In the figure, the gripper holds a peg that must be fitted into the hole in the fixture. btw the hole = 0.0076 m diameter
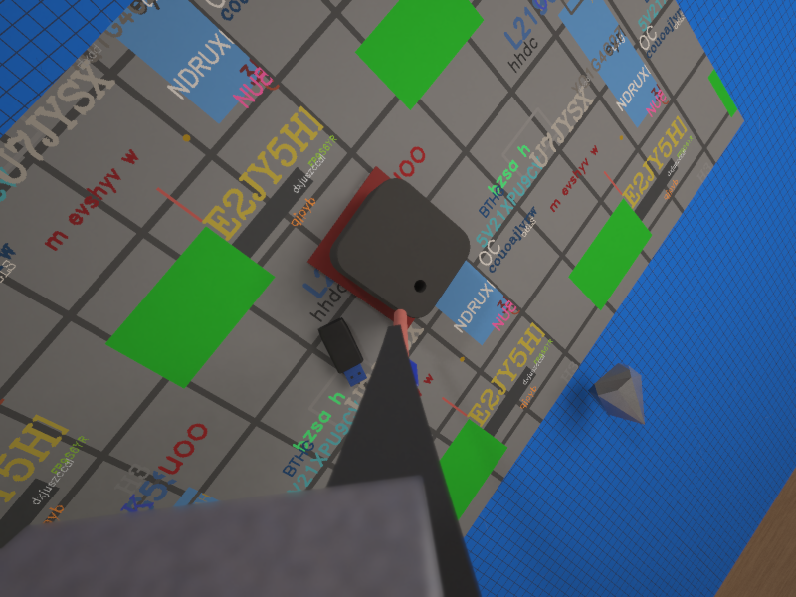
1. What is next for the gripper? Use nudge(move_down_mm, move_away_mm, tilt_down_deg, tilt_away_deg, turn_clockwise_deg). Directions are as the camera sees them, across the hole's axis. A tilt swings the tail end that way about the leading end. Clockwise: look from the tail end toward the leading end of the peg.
nudge(-19.4, 7.2, -15, 14, 0)
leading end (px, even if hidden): (400, 314)
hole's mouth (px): (420, 285)
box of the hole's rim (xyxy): [414, 279, 426, 292]
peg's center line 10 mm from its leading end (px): (400, 321)
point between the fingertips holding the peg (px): (399, 355)
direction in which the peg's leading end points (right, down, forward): [0.01, -0.28, 0.96]
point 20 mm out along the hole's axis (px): (434, 288)
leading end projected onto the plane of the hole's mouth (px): (398, 314)
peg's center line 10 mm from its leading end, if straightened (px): (406, 317)
